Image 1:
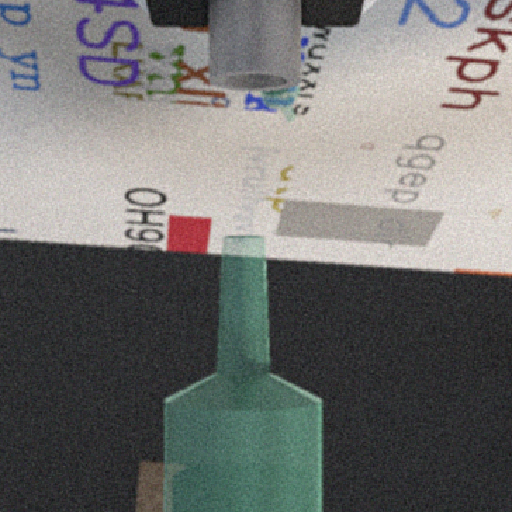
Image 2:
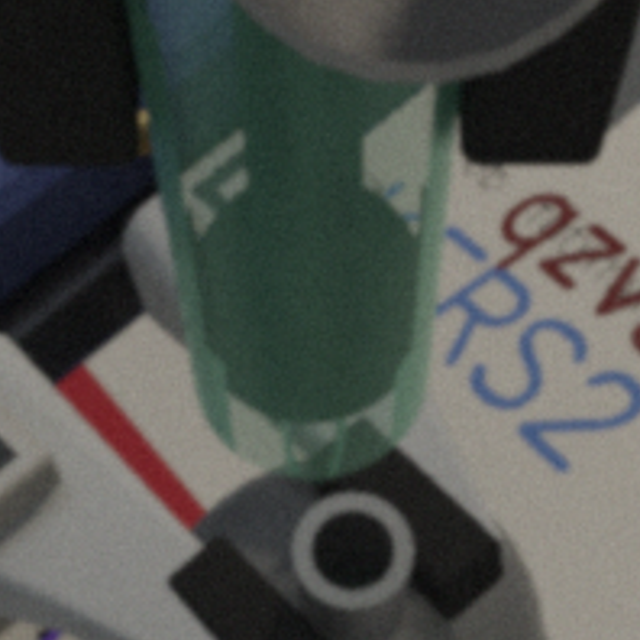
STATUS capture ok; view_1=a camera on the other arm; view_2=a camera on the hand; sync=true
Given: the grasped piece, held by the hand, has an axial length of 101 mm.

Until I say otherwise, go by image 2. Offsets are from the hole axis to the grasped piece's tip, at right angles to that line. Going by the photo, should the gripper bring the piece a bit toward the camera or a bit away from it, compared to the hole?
A bit toward the camera, 2.0 mm.
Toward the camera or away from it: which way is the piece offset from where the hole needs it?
Away
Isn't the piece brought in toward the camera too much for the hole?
No
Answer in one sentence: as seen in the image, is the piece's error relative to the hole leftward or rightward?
Its error is leftward.
